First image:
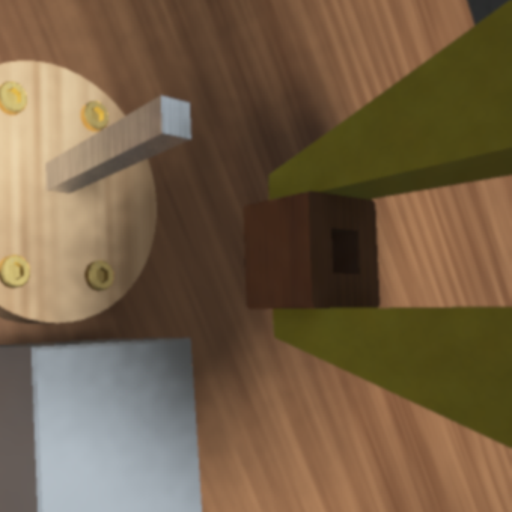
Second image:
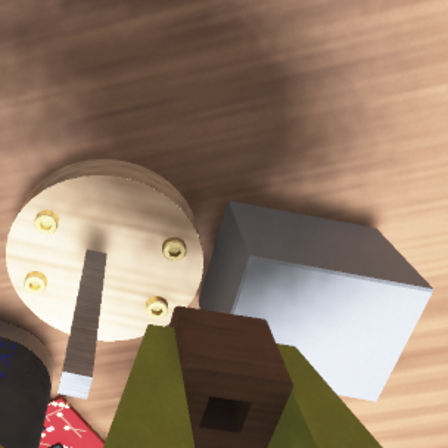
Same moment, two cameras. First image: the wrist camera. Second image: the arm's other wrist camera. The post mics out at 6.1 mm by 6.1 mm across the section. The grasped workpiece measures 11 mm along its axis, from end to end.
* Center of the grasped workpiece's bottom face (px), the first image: (278, 258)
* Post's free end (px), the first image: (176, 117)
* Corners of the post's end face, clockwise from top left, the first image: (160, 95), (189, 102), (191, 139), (162, 132)
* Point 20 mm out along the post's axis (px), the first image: (287, 60)
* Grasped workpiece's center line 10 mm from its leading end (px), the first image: (336, 252)
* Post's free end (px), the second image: (74, 385)
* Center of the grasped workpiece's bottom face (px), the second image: (209, 347)
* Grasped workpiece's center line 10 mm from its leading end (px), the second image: (222, 405)
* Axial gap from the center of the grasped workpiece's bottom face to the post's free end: 2.5 mm
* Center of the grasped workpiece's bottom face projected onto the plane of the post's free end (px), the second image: (207, 335)
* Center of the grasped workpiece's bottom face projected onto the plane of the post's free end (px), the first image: (265, 260)
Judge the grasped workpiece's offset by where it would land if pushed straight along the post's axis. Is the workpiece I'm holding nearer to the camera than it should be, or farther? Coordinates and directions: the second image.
It's nearer than it should be.
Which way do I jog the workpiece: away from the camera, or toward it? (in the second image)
away
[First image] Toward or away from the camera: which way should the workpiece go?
Toward the camera
